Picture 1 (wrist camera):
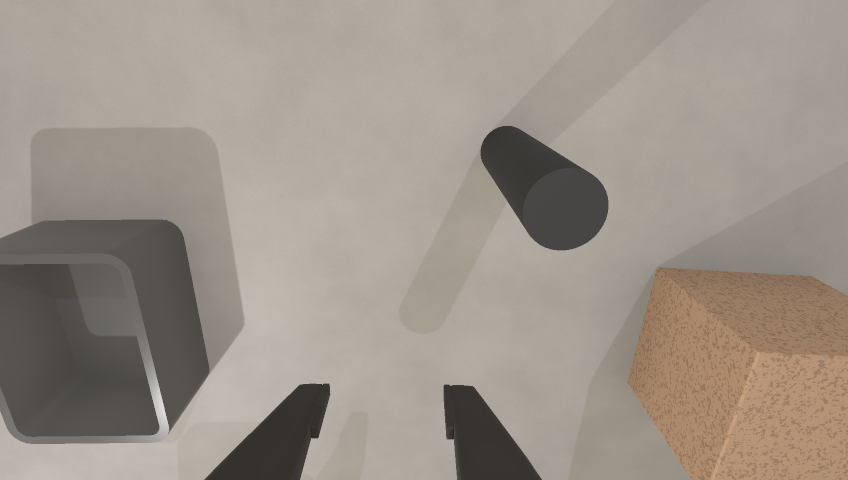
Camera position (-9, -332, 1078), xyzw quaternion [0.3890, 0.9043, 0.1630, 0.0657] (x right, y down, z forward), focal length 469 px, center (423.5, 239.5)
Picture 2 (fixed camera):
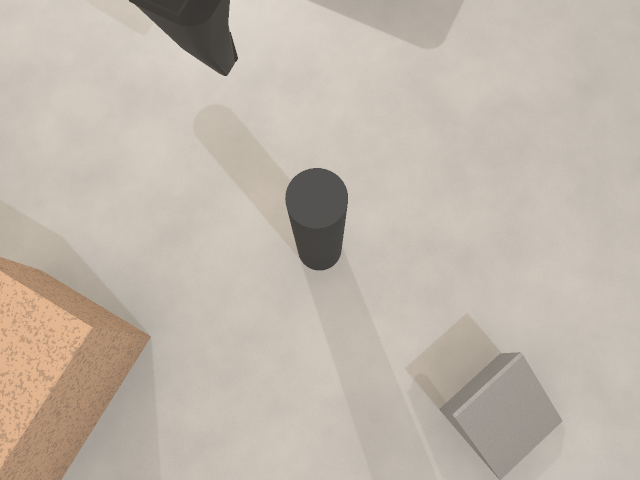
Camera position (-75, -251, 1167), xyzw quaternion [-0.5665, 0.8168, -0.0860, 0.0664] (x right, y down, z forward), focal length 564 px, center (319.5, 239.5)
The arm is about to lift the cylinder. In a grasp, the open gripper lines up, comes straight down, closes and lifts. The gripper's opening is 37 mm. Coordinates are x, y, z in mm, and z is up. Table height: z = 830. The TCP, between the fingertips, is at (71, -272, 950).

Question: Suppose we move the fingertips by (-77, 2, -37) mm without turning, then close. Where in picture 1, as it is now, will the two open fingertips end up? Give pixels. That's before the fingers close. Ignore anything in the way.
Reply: (489, 196) and (591, 198)

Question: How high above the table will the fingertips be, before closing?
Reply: 84 mm

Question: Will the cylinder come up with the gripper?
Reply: Yes.

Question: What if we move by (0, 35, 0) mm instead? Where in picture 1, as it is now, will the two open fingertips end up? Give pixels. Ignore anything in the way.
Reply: (408, 446) and (515, 447)

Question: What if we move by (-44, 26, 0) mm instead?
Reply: (483, 351) and (599, 352)

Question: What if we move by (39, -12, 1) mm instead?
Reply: (228, 440) and (337, 441)
